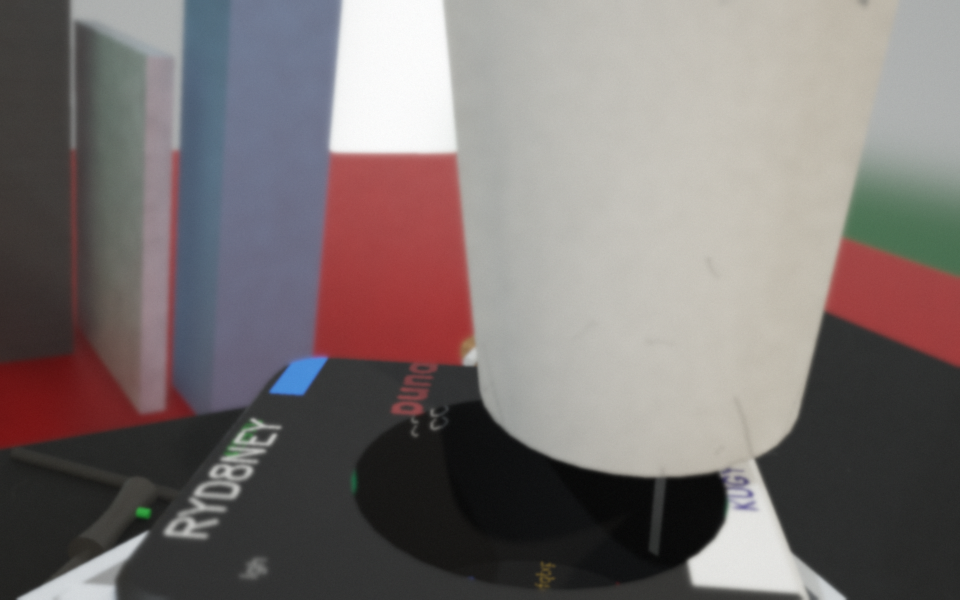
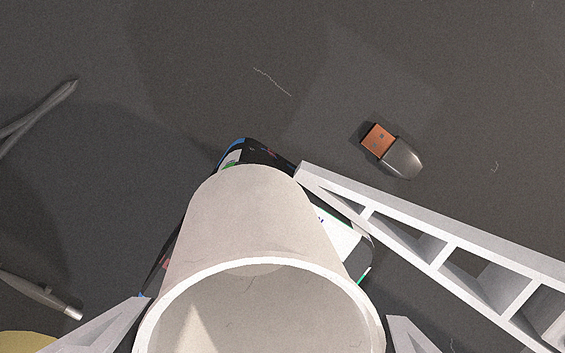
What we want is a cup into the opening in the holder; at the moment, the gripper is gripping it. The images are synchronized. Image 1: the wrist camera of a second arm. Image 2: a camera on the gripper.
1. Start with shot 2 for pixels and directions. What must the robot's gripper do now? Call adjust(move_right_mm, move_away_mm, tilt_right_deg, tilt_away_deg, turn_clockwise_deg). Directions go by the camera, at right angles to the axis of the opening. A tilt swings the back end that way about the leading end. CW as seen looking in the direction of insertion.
adjust(7.5, 16.2, -5, -5, 0)

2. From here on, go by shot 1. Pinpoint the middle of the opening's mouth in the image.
[538, 475]

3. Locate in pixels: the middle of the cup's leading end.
[635, 382]

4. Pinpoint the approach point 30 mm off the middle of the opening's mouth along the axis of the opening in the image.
[553, 191]

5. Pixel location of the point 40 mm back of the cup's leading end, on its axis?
[658, 28]

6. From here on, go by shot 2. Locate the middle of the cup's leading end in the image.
[249, 223]

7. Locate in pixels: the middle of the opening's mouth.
[271, 268]

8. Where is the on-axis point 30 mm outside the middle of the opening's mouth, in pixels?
[270, 322]

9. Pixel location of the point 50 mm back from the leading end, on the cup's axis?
[259, 335]

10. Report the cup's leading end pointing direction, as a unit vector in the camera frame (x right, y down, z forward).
[-0.10, -0.37, 0.92]

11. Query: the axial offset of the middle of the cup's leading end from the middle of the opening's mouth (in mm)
5.0 mm

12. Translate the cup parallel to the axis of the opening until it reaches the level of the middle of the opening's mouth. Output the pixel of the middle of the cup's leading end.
[250, 216]

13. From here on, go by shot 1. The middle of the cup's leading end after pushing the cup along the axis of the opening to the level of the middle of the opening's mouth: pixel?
[632, 420]

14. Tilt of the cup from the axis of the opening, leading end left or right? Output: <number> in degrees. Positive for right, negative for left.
1

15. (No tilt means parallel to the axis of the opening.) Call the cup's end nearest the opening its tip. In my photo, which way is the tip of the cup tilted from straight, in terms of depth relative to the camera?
Away from the camera

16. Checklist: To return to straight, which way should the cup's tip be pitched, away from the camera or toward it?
The tip should be pitched 7° toward the camera.
